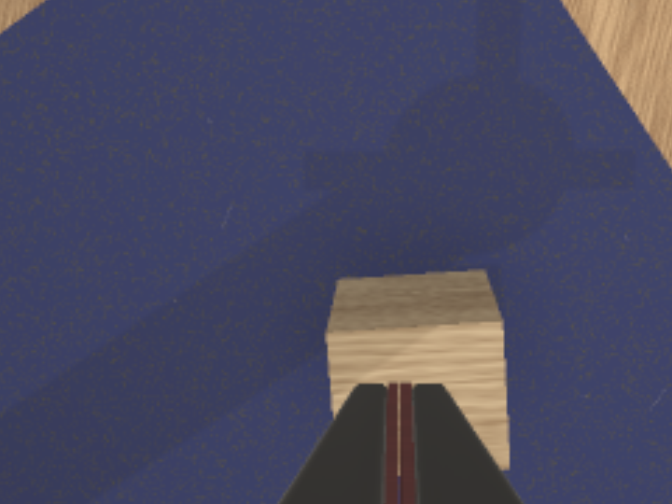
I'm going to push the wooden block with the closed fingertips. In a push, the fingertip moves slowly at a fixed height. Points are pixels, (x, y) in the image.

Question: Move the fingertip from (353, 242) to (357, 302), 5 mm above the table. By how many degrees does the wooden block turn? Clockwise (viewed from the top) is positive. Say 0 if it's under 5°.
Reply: -8
